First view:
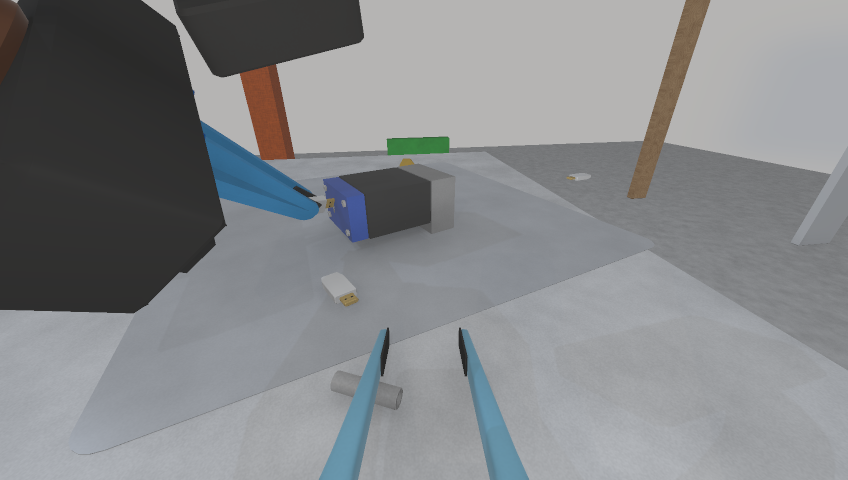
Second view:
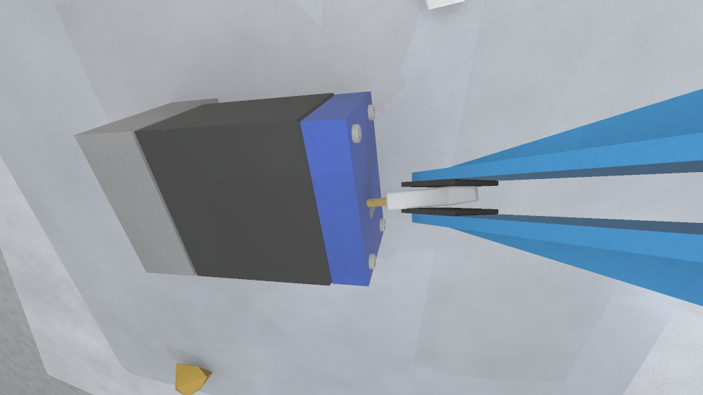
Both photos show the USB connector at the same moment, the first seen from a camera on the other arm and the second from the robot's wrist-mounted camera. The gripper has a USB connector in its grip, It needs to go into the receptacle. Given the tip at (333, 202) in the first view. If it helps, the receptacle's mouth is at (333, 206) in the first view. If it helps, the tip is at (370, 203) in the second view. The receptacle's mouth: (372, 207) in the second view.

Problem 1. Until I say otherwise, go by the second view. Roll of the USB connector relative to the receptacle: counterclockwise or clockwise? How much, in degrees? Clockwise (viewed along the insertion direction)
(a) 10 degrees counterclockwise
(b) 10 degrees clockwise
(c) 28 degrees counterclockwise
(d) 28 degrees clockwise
d

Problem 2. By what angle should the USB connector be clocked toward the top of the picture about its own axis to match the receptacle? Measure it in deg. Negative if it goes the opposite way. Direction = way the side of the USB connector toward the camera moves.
-28

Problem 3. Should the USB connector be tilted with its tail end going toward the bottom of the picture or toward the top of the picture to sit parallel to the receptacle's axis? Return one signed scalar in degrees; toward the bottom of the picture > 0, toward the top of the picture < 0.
5

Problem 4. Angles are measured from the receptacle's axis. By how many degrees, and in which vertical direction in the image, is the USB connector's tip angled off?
5° down

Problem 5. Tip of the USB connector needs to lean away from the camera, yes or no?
No

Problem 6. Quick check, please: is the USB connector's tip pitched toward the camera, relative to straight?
No

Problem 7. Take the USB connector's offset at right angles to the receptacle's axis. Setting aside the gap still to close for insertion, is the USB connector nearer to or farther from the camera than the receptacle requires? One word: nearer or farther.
nearer

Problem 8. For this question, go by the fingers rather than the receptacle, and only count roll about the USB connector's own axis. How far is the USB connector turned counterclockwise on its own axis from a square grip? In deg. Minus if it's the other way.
0

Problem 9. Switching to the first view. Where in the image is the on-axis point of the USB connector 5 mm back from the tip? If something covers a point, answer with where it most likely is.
(327, 203)

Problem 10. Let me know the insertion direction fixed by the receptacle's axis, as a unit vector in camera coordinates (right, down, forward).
[0.84, -0.25, 0.47]

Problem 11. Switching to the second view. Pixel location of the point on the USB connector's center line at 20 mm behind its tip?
(435, 197)

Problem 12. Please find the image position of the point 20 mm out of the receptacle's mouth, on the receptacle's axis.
(434, 208)

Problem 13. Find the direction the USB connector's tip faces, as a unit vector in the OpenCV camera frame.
[-0.91, 0.09, 0.41]

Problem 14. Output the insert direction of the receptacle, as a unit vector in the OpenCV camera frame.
[-0.96, 0.00, 0.27]

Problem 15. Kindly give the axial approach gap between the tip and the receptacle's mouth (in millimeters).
0.8

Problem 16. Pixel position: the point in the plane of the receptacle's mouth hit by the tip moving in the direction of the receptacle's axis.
(368, 203)

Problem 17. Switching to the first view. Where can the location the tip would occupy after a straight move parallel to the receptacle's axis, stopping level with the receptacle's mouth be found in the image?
(334, 202)
